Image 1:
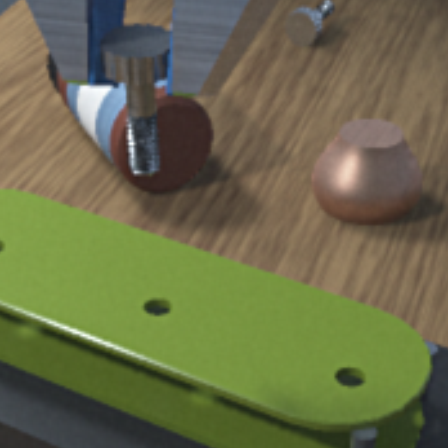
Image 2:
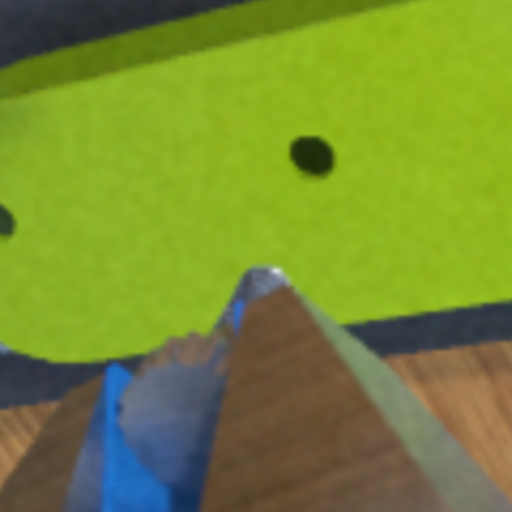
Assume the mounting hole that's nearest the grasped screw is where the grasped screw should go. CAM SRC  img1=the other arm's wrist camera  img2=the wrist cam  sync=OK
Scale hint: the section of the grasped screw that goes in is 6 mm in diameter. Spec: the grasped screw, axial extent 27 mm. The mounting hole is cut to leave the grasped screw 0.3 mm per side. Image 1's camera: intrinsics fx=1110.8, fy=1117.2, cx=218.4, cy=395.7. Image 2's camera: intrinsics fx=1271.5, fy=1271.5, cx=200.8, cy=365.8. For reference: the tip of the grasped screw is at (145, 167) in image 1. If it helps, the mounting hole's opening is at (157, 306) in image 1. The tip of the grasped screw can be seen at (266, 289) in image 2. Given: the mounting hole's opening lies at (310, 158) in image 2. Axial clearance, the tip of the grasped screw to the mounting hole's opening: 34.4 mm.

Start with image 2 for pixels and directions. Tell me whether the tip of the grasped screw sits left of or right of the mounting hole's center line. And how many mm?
0.9 mm right
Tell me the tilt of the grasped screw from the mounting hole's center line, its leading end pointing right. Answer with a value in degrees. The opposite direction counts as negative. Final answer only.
+3
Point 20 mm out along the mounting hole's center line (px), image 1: (154, 229)
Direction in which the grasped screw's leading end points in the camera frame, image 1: [0.01, 0.73, 0.69]
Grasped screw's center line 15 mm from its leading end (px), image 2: (229, 360)
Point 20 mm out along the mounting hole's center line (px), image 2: (280, 232)
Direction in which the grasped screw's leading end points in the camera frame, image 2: [0.28, -0.51, 0.81]
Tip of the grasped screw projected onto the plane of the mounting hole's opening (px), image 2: (321, 153)
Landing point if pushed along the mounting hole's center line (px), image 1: (150, 305)
